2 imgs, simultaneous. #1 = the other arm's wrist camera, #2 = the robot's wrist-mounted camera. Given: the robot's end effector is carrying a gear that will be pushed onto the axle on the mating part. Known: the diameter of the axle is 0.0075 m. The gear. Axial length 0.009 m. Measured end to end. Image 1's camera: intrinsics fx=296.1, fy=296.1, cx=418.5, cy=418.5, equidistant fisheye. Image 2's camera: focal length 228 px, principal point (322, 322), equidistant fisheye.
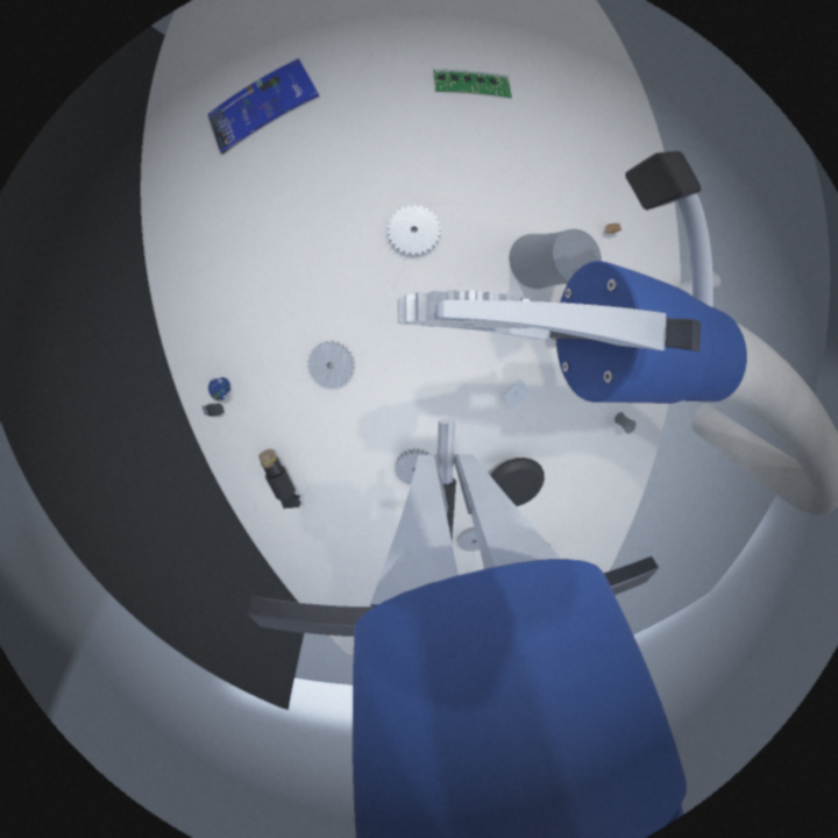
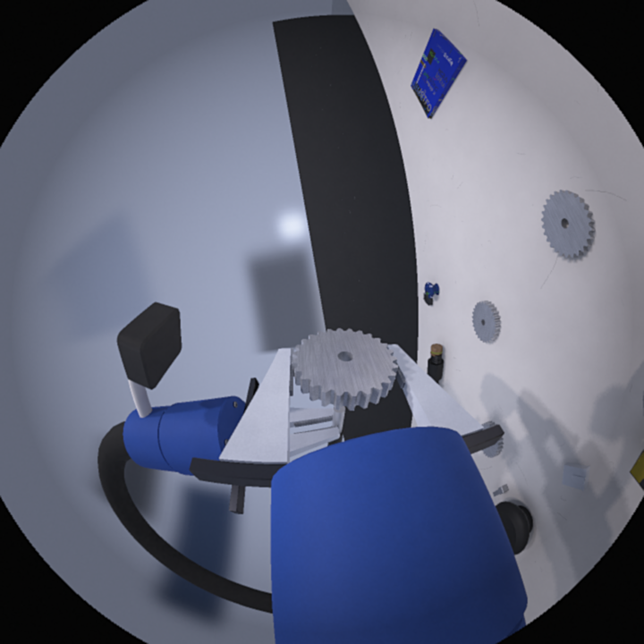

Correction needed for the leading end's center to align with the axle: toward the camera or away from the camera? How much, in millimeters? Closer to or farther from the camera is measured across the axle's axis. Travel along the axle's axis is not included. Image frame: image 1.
Away, 0.2 mm
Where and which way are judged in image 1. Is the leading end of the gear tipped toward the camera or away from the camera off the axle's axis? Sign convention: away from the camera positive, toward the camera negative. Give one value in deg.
0
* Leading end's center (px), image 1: (465, 324)
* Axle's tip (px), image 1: (446, 421)
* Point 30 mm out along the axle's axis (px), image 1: (448, 347)
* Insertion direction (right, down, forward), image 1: [-0.01, 0.96, 0.27]
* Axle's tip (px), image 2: (339, 408)
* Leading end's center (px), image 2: (344, 370)
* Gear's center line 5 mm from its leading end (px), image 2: (344, 363)
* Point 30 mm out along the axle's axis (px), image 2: (343, 375)
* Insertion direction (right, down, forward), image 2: [-0.02, 0.87, 0.50]
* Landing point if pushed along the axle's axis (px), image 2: (338, 415)
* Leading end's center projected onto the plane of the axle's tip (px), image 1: (461, 421)
